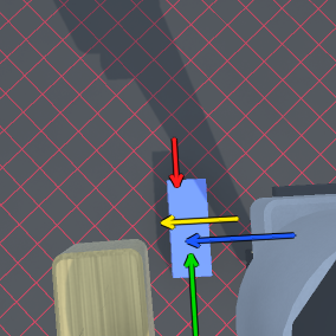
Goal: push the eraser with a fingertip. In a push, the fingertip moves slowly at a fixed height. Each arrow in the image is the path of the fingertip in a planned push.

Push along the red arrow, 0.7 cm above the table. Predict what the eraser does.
It slides along with almost no turn.
